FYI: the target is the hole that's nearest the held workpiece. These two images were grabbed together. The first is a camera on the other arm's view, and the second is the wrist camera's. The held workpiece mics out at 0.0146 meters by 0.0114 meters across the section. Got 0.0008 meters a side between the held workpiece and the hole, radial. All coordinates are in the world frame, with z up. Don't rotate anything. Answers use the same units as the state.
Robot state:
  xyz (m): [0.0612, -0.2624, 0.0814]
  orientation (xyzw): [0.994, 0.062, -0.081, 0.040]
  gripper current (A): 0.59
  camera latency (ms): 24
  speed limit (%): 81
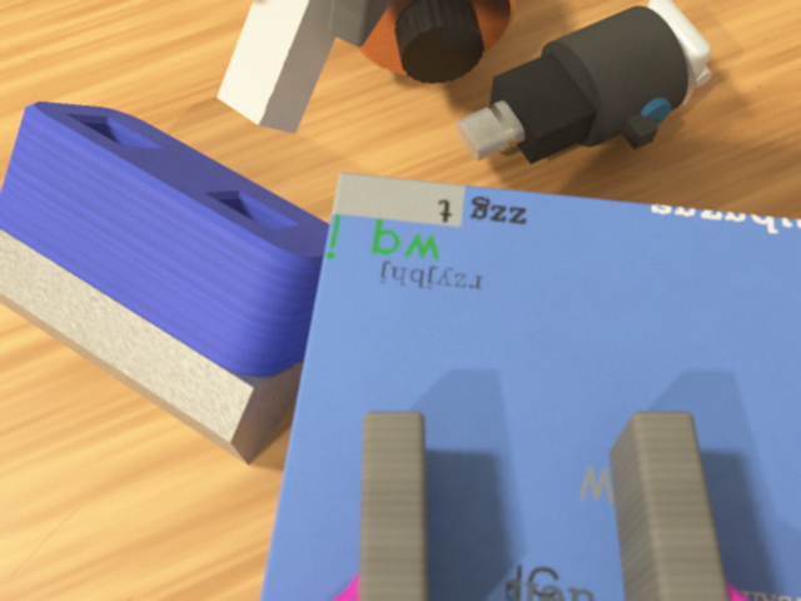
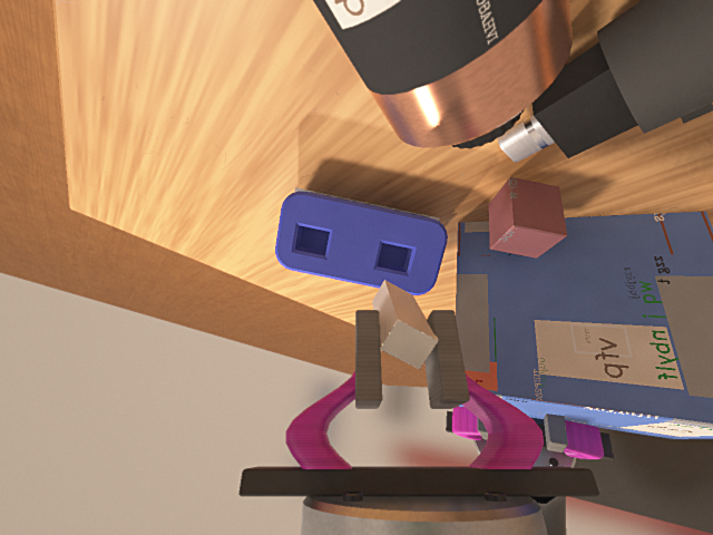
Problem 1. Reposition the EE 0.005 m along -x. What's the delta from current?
[-0.0050, 0.0000, 0.0000]
